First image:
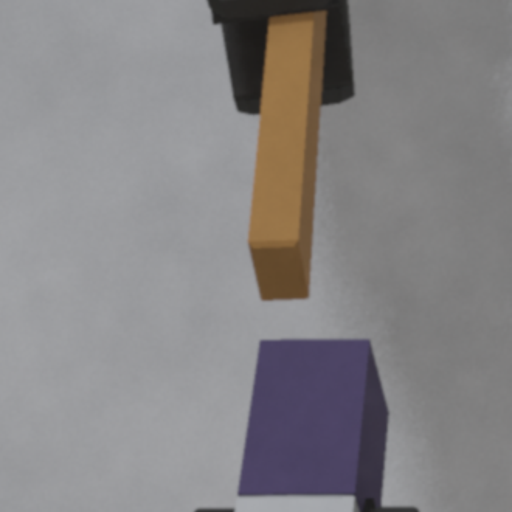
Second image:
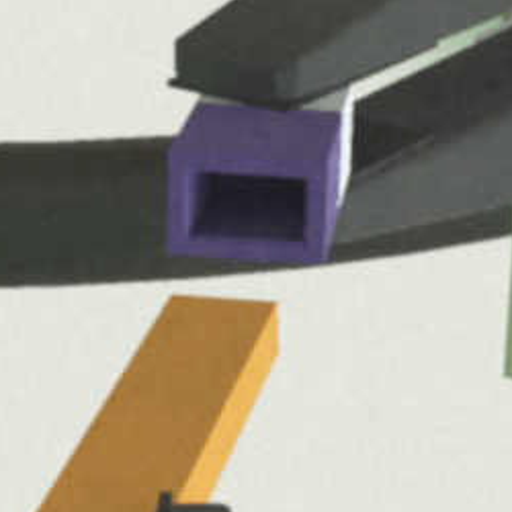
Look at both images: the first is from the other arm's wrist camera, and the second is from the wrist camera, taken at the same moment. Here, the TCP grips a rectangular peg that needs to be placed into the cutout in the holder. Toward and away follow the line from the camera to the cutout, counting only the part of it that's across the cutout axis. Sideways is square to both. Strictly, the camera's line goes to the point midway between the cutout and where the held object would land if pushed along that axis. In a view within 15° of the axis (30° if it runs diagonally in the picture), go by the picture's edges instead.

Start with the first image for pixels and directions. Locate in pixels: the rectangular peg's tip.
(278, 274)
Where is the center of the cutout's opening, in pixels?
(327, 377)
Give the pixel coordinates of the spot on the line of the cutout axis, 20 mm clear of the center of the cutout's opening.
(348, 188)
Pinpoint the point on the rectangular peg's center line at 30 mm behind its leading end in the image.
(296, 48)
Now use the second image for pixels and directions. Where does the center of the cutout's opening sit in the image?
(246, 208)
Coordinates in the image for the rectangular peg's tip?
(226, 320)
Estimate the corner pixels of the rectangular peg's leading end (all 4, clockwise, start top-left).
(178, 296), (273, 303), (275, 344), (180, 337)
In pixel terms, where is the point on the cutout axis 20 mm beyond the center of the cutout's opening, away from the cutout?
(207, 304)
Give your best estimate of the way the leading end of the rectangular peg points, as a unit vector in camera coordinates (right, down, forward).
[0.15, -0.38, 0.91]
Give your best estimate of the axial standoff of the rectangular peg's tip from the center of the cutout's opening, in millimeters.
10.5 mm
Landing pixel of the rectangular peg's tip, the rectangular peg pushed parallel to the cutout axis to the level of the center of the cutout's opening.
(245, 269)
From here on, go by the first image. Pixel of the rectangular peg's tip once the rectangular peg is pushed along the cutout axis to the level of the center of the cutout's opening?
(264, 377)
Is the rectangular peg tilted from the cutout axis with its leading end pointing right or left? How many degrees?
right, 2.9°
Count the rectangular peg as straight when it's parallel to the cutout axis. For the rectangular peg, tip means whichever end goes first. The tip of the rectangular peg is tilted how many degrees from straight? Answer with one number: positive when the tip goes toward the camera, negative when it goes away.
+6.6°
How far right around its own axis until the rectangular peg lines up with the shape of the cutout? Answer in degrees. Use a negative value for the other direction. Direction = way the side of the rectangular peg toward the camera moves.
-2.7
